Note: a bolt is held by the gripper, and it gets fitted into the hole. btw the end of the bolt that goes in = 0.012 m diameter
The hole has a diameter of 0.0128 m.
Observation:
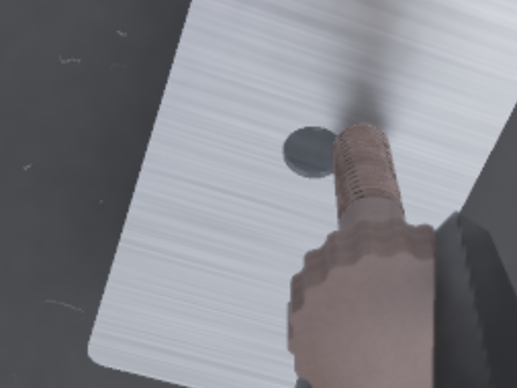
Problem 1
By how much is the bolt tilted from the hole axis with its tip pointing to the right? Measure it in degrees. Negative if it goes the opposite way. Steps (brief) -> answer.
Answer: Tip at [360, 148]
50 mm back along its center line: [383, 299]
If it were straight, that would be at [357, 325]
The difference has a component of 23.3 px to the right
At about 6.57 px/mm, that's 23.3 / 6.57 = 3.5 mm
Its tail end leans asin(3.5 / 50) = 4° that way, so its tip points to the left
Answer: -4
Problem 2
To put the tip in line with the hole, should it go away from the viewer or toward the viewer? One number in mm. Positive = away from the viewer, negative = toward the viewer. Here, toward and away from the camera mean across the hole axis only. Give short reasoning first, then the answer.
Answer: Tip at [360, 148], hole at [313, 152]
Gap along the axis ≈ 0.8 mm
Pushed straight in, it lands at [361, 146]
Its miss has a component of 9.1 px toward the viewer
Scale that way ≈ 4.12 px/mm
Offset = 9.1 / 4.12 = 2.2 mm
Answer: 2.2
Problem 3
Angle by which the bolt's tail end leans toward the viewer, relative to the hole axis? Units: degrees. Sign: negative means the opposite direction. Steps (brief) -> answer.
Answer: If it were straight, the bolt would be seen about 33° from end-on
It's seen about 27° from end-on
Its tail end leans 33 - 27 = 6° toward the viewer, so its tip points away from the viewer
Answer: 6
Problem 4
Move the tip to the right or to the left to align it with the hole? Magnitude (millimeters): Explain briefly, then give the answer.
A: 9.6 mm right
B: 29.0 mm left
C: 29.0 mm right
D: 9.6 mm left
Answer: Tip at [360, 148], hole at [313, 152]
Gap along the axis ≈ 0.8 mm
Pushed straight in, it lands at [361, 146]
Its miss has a component of 46.9 px to the right
Scale that way ≈ 4.9 px/mm
Offset = 46.9 / 4.9 = 9.6 mm
Answer: D
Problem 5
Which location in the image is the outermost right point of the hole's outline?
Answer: [344, 154]
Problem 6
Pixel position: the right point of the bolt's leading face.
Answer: [388, 149]
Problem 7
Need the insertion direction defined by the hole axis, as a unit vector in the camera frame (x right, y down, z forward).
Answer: [-0.02, -0.48, 0.88]
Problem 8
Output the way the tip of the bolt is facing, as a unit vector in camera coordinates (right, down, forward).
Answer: [-0.10, -0.39, 0.92]
